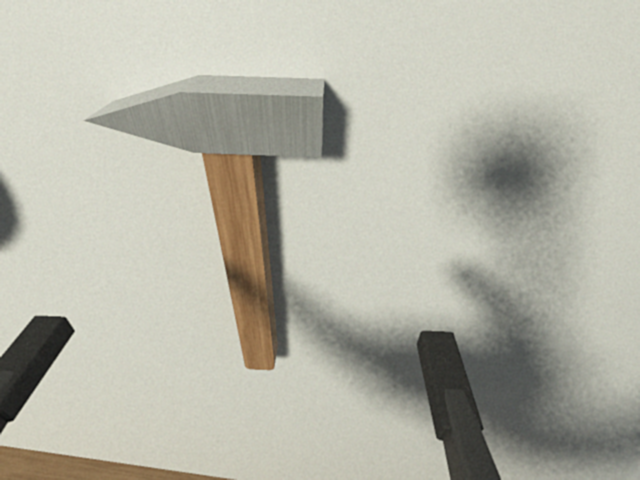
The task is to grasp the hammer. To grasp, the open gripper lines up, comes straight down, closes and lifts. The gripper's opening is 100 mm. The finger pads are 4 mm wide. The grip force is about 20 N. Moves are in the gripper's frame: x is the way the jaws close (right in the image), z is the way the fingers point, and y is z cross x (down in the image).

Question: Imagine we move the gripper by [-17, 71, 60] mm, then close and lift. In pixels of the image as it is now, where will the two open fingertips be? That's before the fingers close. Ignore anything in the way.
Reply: [158, 315] and [341, 322]

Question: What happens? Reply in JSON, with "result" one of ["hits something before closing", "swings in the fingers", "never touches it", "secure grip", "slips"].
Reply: {"result": "never touches it"}
